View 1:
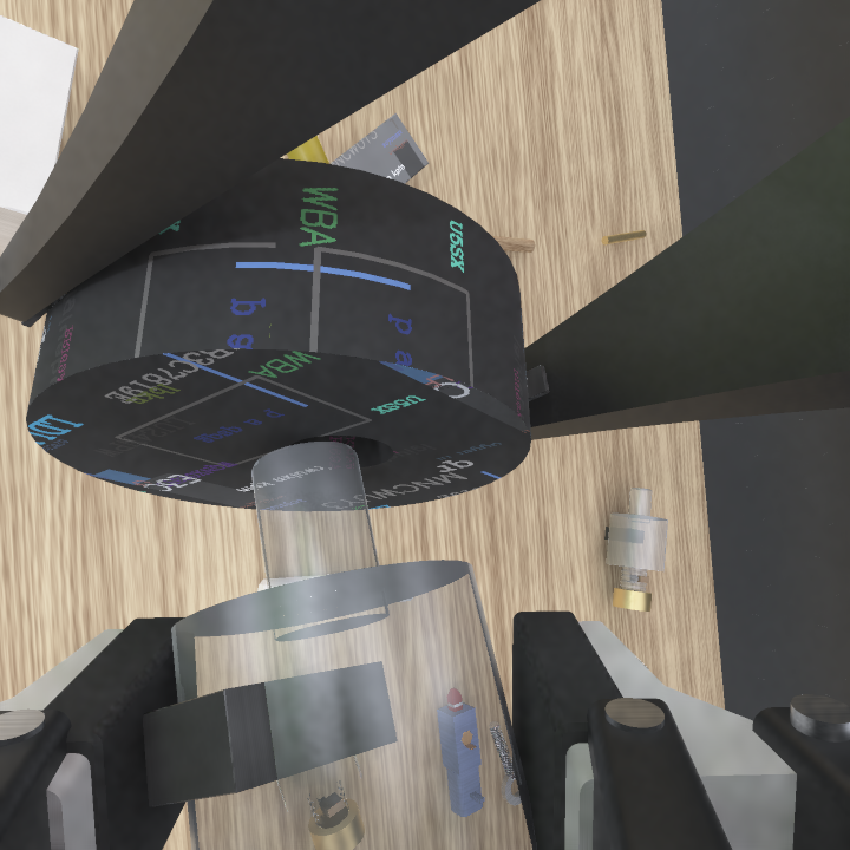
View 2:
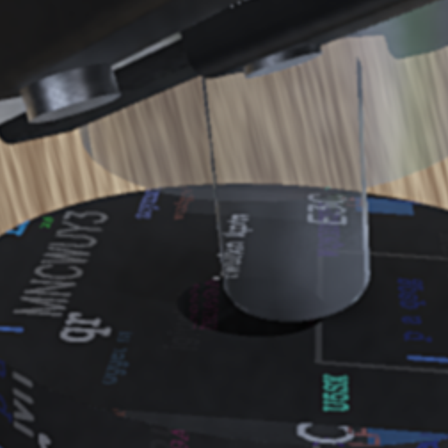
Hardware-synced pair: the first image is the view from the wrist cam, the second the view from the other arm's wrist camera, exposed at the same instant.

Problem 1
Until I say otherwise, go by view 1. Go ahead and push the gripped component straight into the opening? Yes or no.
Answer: No. Tilt the gripped component's tail end 12 degrees left, pivoting on its tip. Shift the gripped component 4.5 mm right and 0.8 mm away from the camera. Then slide it straight in.
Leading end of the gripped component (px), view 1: [304, 460]
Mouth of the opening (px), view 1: [340, 453]
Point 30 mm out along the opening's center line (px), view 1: [334, 708]
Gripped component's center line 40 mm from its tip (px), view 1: [365, 818]
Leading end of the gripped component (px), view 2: [296, 283]
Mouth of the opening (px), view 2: [251, 305]
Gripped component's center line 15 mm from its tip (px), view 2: [285, 131]
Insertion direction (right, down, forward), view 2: [-0.04, 0.91, 0.42]
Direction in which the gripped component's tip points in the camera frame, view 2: [0.10, 0.83, 0.54]
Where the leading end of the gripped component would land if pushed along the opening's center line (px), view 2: [295, 297]
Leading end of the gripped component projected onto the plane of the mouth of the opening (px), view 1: [304, 450]

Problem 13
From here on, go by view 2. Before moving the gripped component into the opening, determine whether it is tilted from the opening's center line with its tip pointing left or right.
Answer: Right

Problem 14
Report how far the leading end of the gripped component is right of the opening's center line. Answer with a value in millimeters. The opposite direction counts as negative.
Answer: 3.9

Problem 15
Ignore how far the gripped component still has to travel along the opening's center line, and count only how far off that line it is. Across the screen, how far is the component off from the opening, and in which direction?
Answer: 3.9 mm to the right
